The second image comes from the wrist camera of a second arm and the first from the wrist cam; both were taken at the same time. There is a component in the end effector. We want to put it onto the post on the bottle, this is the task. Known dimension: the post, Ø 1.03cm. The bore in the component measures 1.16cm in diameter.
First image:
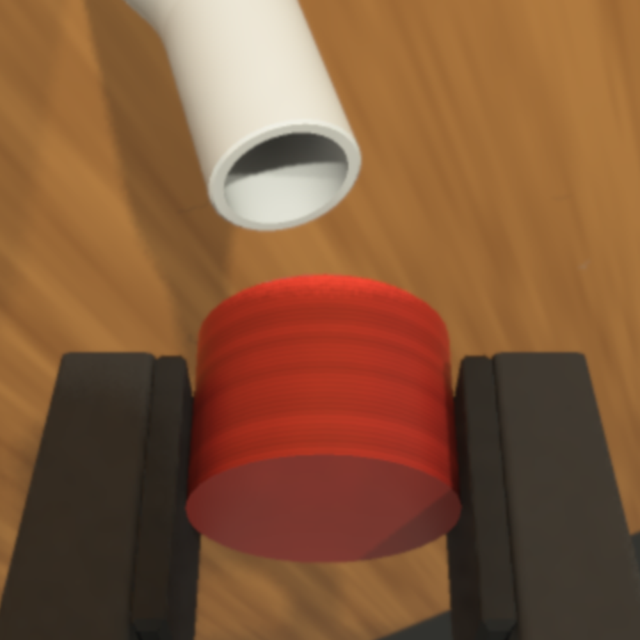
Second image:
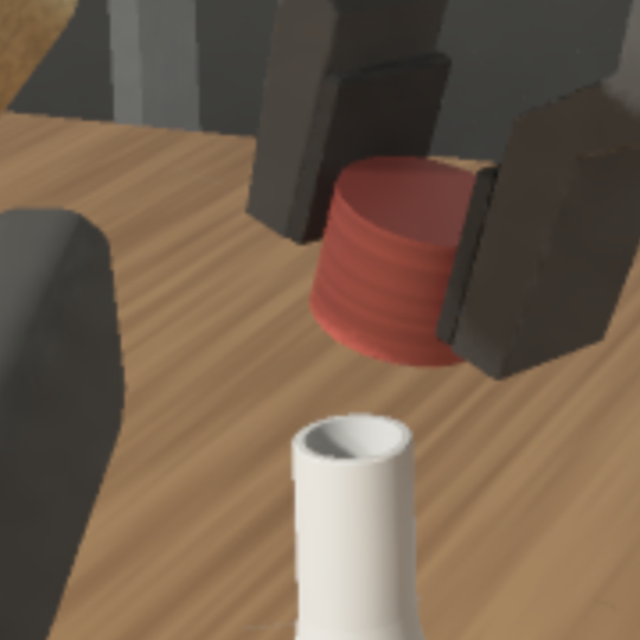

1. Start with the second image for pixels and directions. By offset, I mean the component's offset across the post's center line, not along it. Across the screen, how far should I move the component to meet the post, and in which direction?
4.3 mm to the left
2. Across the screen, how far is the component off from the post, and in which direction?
4.3 mm to the right
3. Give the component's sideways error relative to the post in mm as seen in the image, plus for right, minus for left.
+4.3 mm
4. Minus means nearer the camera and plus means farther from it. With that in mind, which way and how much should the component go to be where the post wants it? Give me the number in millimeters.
-4.2 mm
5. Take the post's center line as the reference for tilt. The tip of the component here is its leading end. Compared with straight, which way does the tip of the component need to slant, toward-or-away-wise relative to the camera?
Toward the camera
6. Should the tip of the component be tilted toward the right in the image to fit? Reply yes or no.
yes
